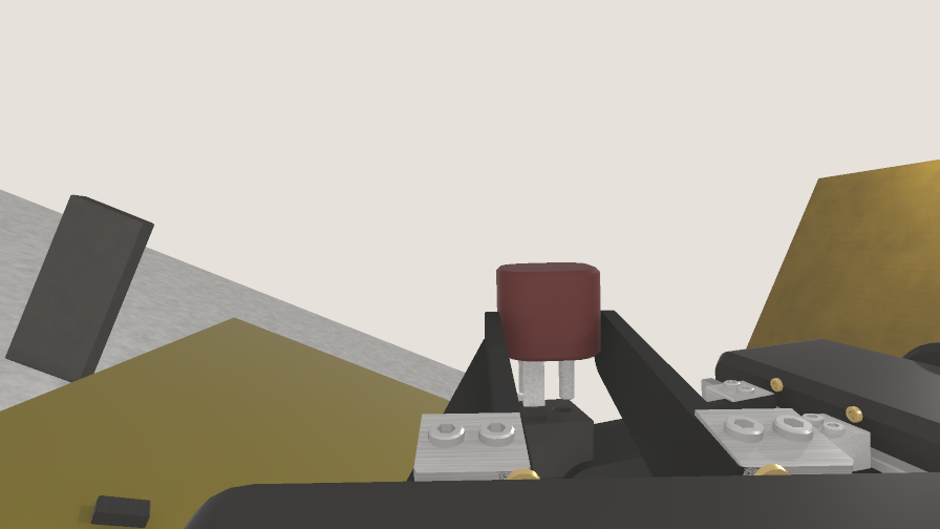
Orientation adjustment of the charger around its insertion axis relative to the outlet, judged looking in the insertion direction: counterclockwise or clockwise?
counterclockwise

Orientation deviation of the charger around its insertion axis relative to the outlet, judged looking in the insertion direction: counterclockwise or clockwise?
clockwise

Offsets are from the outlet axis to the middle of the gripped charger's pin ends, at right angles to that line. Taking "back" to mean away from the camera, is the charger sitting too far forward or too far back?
too far forward

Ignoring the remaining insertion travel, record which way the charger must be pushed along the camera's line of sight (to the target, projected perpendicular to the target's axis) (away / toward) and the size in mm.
Away, 2.1 mm

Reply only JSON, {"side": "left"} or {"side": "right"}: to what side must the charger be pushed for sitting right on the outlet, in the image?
{"side": "left"}

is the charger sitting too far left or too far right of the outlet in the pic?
too far right
